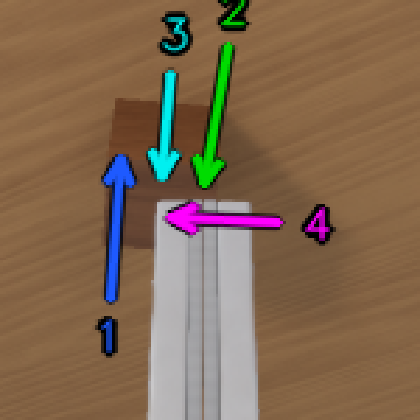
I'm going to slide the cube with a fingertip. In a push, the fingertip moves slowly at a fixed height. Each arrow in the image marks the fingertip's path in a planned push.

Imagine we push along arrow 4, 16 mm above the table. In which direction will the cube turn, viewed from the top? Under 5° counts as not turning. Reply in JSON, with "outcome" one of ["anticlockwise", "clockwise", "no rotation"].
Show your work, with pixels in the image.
The push goes from [277, 222] to [171, 217].
In the image, it goes mostly left.
The center of mass is at [161, 175]. Projected to the push's height, it's at [161, 181].
The push's line passes below the center of mass.
Pushing left, below the center of mass, turns it clockwise.
Answer: {"outcome": "clockwise"}
